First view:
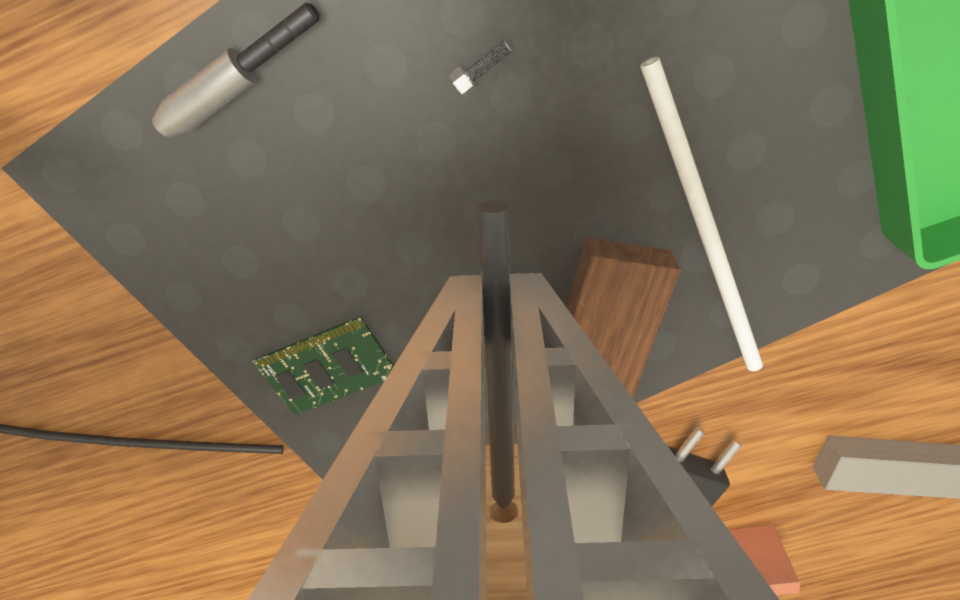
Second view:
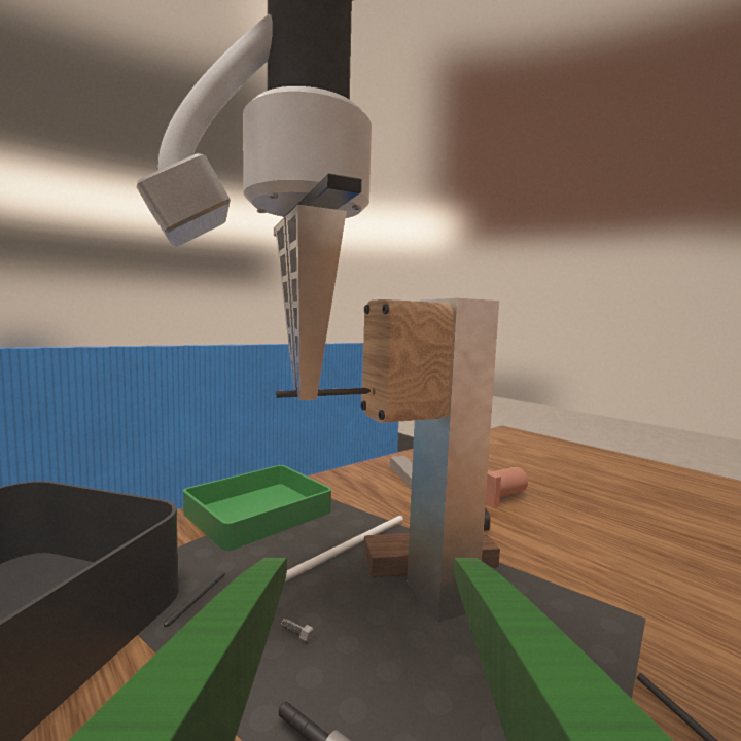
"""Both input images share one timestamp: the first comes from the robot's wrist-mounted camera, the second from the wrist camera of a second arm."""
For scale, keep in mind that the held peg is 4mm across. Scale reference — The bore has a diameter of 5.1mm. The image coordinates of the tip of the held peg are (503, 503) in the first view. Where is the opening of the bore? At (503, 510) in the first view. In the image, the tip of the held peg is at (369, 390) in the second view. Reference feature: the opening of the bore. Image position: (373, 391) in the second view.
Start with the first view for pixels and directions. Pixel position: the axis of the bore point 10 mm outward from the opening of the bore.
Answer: (502, 470)
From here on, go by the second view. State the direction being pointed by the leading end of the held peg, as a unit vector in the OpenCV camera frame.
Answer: [0.92, -0.02, 0.39]
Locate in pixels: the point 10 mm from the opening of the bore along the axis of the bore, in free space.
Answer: (357, 392)
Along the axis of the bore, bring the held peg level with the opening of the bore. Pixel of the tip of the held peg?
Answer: (373, 390)
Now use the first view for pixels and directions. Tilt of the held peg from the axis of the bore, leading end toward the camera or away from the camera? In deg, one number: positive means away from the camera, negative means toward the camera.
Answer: -0.2
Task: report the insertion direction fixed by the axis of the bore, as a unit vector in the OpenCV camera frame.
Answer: [0.04, 0.85, 0.52]
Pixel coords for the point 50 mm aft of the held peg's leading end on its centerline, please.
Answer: (494, 247)
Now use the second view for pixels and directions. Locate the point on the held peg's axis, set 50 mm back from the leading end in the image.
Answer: (287, 394)
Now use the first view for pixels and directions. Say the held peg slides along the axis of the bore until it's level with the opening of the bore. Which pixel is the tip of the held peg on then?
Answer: (503, 513)
